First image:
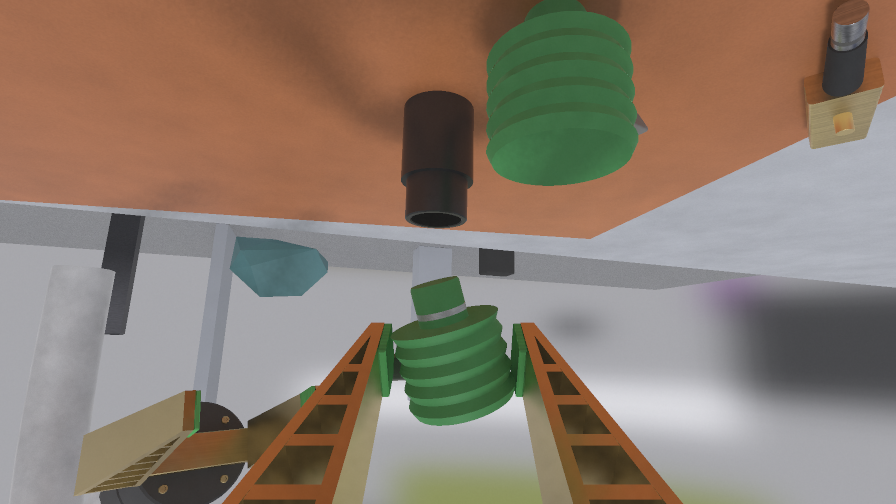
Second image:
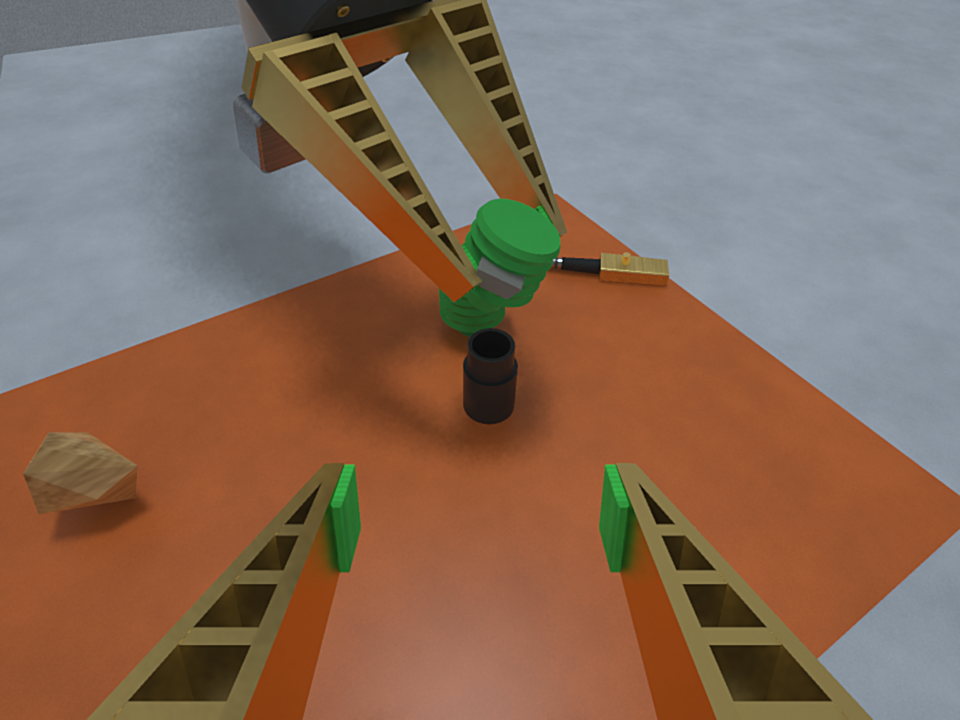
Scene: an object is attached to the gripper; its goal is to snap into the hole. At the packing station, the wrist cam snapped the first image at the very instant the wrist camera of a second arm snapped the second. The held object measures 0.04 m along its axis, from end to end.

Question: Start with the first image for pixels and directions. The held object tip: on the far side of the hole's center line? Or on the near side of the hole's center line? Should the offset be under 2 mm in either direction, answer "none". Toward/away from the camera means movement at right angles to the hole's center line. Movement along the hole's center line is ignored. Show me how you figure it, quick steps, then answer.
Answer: The first image: leading end at (434,282), hole at (436,220)
The second image: leading end at (483,299), hole at (491,344)
Let g be the gap along the axis, d the offset away from the first image's camera, and s the offset to the right in the first image
s ≈ -0.1 mm
In the first image it looks 19.8 mm out along the axis: 0.96 g + 0.28 d = 19.8
In the second image it looks 19.0 mm out along the axis: 0.71 g - 0.51 d + 0.49 s = 19.0
Solving: g = 22.4 mm, d = -6.1 mm
=> near side
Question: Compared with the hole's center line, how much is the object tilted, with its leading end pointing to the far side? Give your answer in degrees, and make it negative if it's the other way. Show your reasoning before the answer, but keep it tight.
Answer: If it were straight, the object would be seen about 82° from end-on
It's seen about 96° from end-on
Its tail end leans 96 - 82 = 14° to the far side, so its leading end points to the near side
=> -14
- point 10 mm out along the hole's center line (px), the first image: (435,248)
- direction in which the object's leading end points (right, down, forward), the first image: [-0.25, -0.97, -0.04]
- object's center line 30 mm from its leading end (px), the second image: (511,244)
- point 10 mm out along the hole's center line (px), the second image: (492,327)
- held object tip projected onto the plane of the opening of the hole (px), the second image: (482,336)
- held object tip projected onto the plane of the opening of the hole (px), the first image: (436,215)
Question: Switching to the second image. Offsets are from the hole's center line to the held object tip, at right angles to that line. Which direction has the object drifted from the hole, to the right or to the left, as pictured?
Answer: It has drifted to the left.
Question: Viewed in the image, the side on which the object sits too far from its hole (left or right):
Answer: Left
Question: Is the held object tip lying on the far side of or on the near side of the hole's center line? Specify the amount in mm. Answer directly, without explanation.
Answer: far side, 4.5 mm
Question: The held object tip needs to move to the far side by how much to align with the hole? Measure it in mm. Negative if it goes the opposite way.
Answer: -4.5
